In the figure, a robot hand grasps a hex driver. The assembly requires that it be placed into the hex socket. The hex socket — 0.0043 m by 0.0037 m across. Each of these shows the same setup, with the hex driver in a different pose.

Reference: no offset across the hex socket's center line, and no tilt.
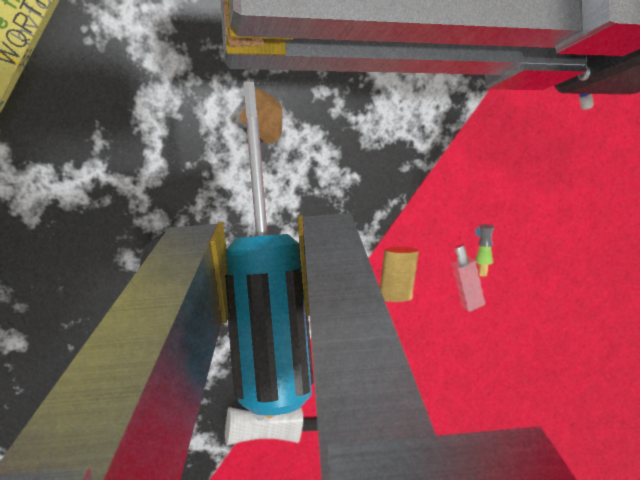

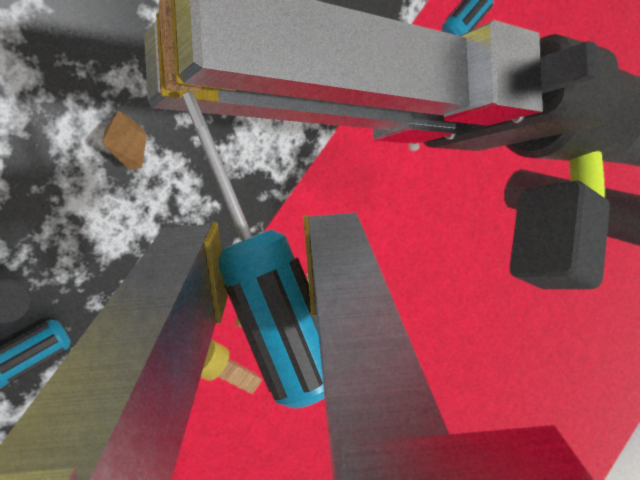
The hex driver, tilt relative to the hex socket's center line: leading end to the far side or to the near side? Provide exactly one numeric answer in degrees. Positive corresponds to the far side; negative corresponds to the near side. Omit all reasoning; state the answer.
0

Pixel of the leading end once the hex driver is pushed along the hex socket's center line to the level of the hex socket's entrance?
(186,83)

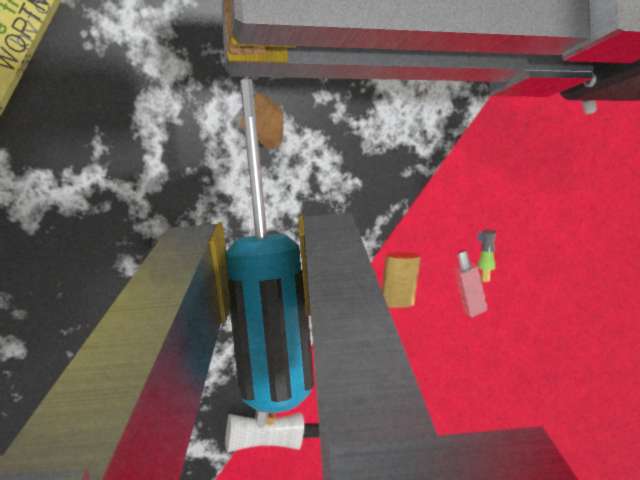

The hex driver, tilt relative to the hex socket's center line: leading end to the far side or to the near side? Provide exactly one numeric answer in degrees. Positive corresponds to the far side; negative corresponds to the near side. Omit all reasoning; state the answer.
-8

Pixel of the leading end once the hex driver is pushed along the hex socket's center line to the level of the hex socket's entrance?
(242,43)
